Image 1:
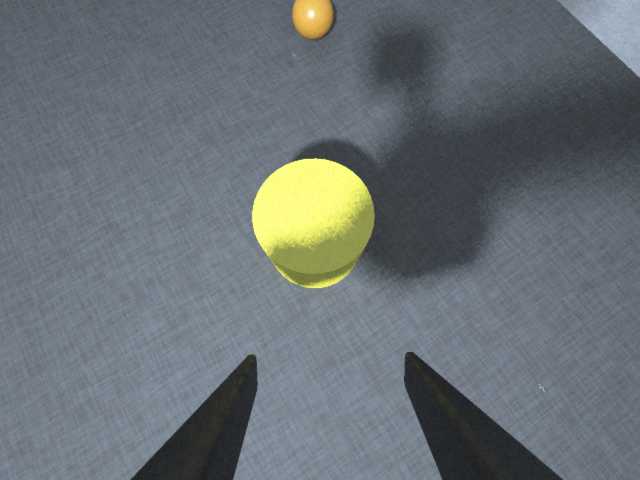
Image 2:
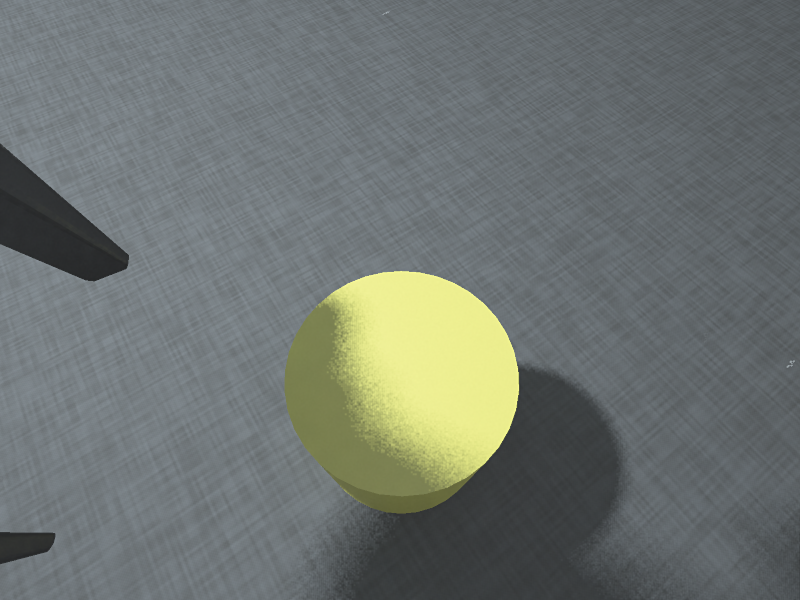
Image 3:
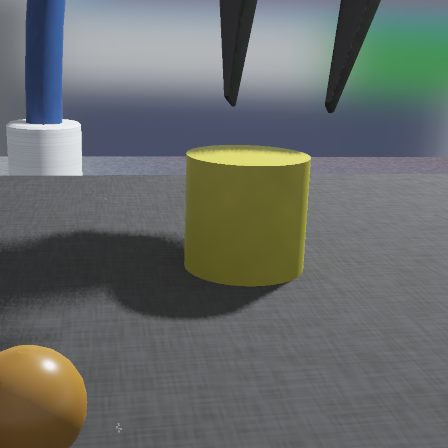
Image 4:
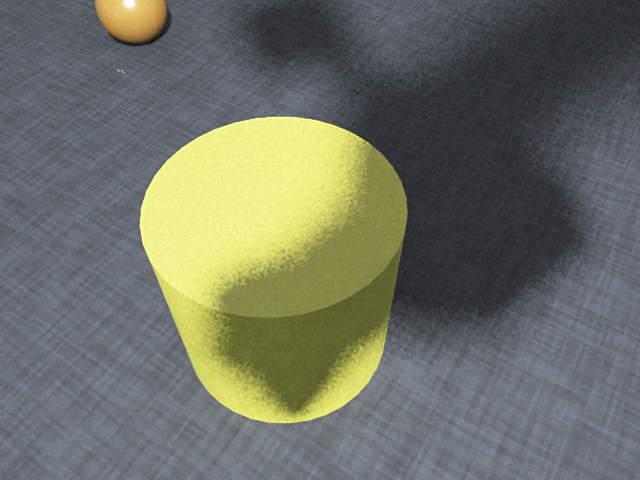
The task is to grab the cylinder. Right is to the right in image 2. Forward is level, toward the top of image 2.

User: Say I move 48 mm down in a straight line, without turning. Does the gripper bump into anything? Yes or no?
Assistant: No
